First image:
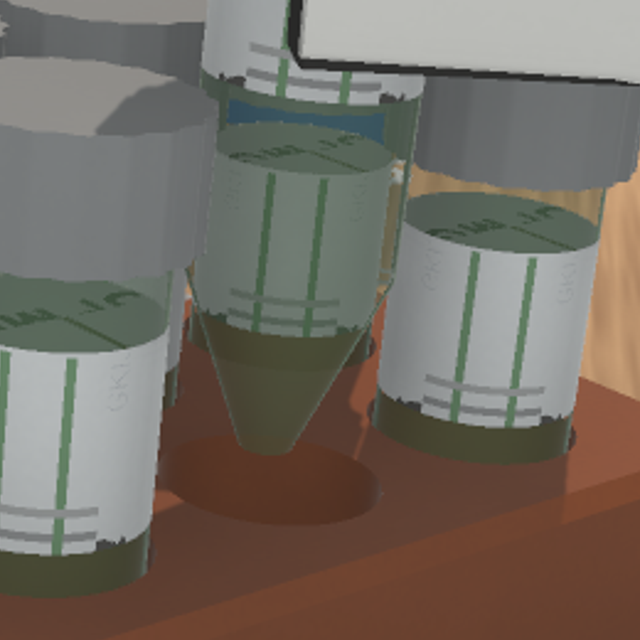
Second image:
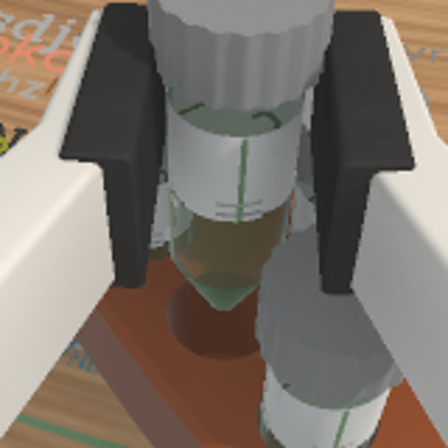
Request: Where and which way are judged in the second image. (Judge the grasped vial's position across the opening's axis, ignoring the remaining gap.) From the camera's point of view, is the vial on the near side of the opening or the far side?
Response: The far side.
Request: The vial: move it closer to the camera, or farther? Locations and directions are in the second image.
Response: Closer
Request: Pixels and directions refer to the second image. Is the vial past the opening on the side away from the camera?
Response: Yes
